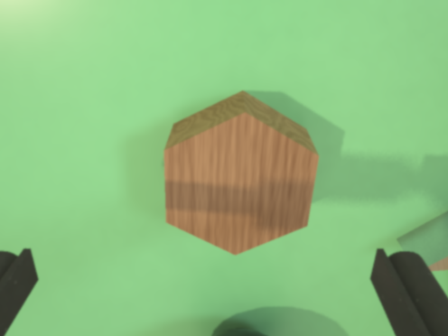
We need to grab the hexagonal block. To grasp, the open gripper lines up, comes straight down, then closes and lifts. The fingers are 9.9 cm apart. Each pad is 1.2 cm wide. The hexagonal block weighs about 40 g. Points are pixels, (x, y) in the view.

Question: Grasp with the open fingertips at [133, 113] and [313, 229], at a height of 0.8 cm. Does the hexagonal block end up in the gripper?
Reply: Yes
